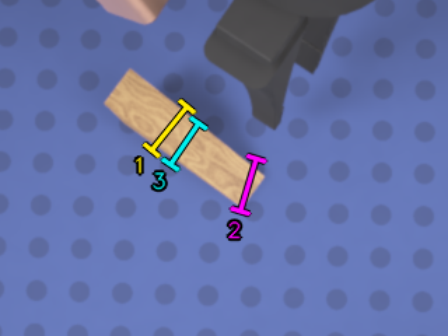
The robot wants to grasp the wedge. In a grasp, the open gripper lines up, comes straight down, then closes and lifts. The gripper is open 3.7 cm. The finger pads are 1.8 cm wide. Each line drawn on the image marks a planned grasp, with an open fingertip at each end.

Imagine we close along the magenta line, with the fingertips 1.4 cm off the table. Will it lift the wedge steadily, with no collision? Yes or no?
No
